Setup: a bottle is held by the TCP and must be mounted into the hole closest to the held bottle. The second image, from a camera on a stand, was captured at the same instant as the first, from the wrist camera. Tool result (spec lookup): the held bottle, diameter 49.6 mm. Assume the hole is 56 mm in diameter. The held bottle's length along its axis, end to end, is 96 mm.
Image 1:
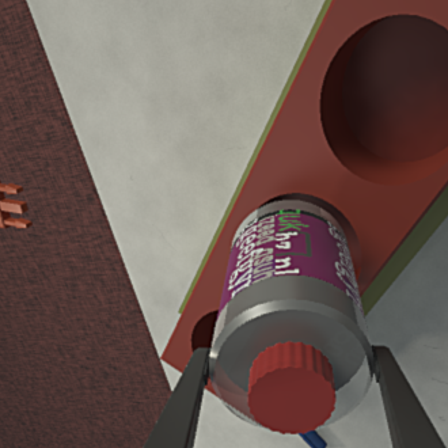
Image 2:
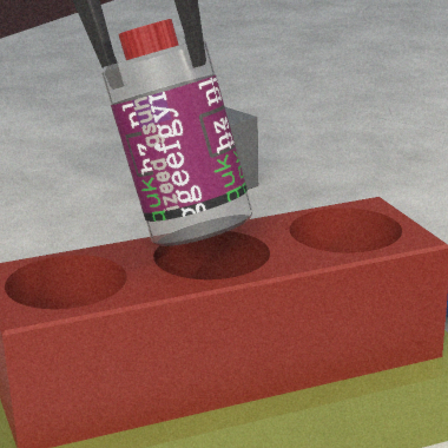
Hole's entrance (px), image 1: (300, 255)
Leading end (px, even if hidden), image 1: (289, 256)
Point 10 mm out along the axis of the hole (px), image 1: (293, 264)
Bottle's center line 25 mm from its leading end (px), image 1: (290, 283)
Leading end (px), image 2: (203, 230)
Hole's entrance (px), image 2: (211, 253)
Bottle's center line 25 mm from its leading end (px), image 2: (188, 178)
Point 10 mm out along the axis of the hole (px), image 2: (211, 234)
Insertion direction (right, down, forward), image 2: [0.03, 0.89, 0.46]
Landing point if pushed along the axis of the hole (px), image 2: (204, 258)
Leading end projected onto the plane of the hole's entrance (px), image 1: (299, 243)
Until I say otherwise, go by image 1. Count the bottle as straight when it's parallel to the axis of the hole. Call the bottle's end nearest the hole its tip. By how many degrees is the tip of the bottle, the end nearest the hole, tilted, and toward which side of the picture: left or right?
19° to the left
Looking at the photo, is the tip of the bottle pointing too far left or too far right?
It's pointing too far left.
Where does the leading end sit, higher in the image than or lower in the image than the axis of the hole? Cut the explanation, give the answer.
Higher
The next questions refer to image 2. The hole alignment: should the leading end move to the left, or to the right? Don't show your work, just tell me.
Right
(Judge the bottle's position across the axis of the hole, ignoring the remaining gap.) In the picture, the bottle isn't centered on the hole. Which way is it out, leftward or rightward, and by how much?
Leftward, 3.5 mm
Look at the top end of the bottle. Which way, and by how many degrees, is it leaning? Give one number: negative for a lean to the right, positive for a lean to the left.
+14°
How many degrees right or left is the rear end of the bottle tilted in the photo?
14° left.
